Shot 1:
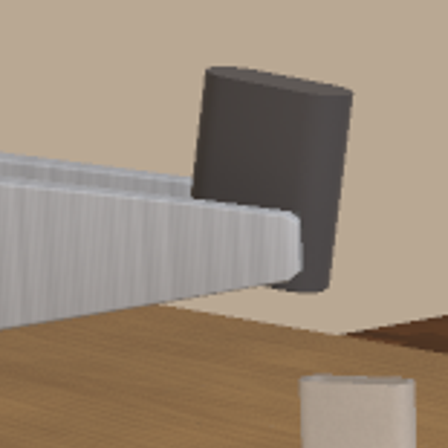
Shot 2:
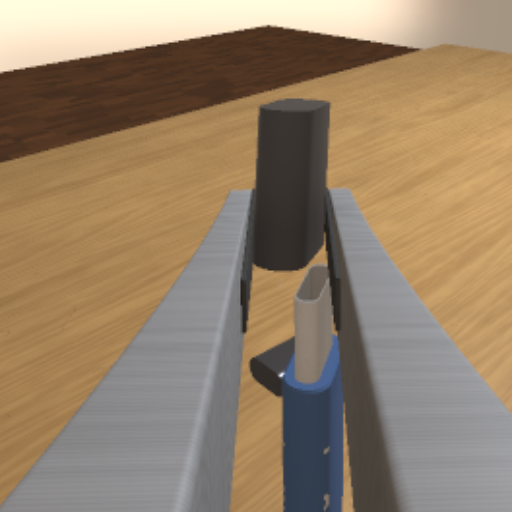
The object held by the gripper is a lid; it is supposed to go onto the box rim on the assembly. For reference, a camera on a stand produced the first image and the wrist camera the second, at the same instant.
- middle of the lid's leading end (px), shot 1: (255, 276)
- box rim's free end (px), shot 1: (356, 379)
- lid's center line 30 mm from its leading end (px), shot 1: (277, 95)
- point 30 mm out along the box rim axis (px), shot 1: (350, 194)
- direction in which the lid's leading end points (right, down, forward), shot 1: [-0.13, 0.98, 0.16]
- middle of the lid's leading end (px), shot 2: (289, 253)
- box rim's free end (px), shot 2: (314, 282)
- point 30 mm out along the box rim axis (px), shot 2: (314, 165)
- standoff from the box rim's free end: 16.2 mm
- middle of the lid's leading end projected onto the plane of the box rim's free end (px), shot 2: (289, 321)
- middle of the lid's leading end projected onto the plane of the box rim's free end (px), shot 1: (259, 374)

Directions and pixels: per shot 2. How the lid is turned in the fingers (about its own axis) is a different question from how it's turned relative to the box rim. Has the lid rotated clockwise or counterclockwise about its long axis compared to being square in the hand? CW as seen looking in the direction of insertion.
clockwise

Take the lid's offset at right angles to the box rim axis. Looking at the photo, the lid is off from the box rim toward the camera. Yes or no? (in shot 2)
Yes

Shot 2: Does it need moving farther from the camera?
Yes.

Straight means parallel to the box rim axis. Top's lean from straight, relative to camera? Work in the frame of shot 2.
9° away from the camera.

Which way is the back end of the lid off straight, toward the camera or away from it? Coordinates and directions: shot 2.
Away from the camera, by 9°.

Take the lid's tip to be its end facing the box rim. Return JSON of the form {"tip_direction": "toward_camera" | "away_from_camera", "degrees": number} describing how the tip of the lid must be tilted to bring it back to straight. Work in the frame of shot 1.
{"tip_direction": "toward_camera", "degrees": 4}

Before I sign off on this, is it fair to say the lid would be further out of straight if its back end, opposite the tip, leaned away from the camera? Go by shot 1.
No
